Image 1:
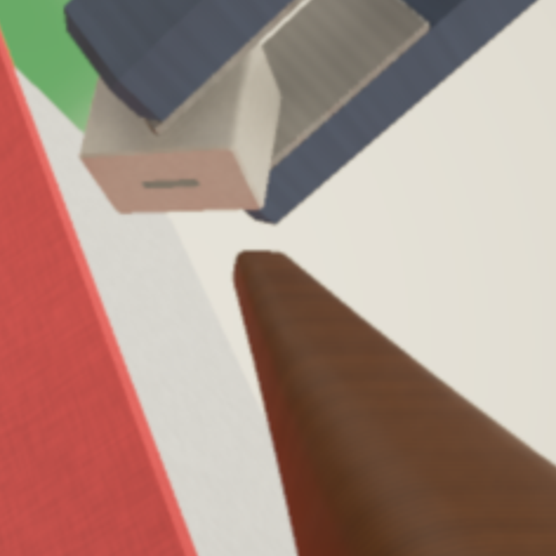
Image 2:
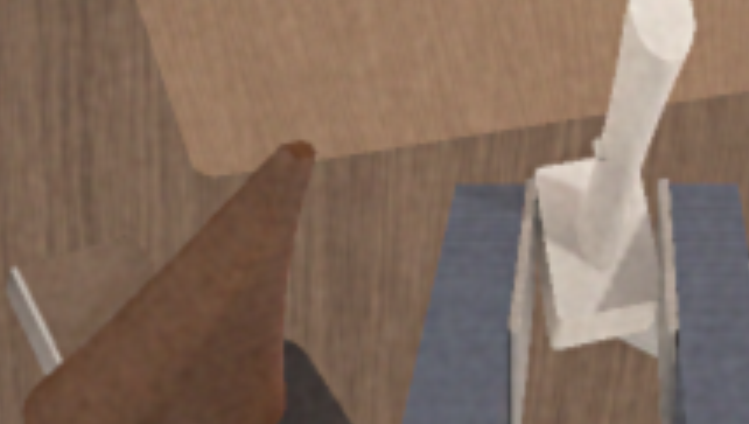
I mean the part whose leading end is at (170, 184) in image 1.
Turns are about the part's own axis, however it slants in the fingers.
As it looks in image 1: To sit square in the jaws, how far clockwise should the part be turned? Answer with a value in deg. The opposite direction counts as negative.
-12
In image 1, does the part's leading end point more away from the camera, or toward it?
Toward
